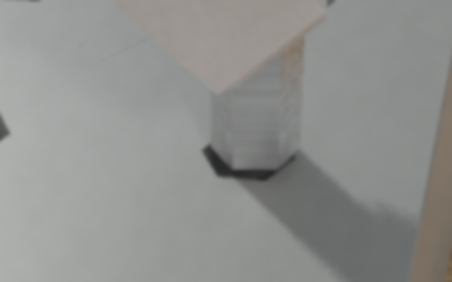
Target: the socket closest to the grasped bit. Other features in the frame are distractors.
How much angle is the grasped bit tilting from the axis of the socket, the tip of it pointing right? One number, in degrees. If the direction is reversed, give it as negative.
-1
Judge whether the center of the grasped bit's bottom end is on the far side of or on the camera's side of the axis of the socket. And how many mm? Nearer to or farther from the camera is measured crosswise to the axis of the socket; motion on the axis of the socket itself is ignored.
0 mm
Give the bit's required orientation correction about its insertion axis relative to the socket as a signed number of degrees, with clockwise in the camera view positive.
9°
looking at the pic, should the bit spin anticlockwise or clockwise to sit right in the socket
clockwise
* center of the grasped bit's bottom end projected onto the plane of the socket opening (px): x=255, y=153
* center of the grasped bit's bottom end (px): x=255, y=151
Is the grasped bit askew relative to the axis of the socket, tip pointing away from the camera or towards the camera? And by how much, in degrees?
towards, 1°
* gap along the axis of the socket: 0 mm
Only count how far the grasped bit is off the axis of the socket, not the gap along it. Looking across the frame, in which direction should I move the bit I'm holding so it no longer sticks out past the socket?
To the left.
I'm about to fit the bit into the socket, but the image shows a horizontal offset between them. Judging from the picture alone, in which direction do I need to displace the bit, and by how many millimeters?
Left, 1 mm.
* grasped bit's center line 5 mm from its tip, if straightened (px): x=255, y=111
